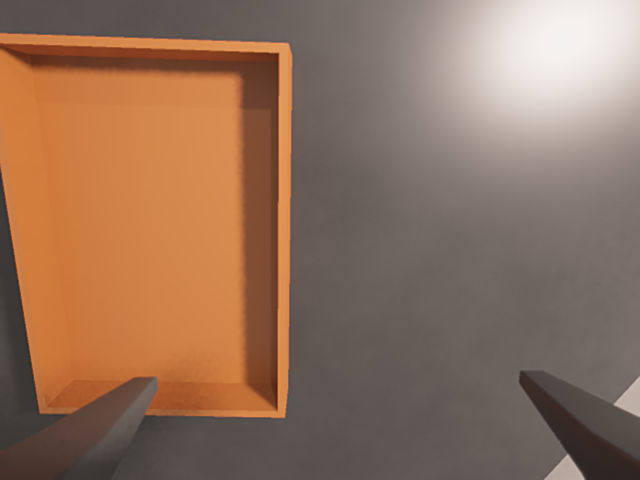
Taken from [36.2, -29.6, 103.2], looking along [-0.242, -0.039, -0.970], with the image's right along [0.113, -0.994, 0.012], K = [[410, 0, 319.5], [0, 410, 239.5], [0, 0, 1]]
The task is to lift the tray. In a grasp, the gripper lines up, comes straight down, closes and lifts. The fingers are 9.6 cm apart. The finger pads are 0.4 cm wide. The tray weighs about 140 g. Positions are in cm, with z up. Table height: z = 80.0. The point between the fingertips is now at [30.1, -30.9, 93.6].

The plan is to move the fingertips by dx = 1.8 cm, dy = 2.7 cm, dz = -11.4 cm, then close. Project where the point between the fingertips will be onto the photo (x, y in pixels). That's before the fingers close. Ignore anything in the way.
[280, 217]

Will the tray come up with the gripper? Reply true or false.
true
